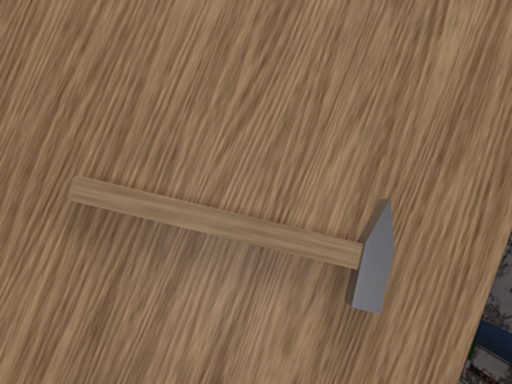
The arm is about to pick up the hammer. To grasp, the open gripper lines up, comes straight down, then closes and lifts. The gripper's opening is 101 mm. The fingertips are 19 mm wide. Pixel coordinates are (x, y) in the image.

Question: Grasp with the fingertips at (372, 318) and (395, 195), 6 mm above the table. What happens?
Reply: It slips out as the fingers close.
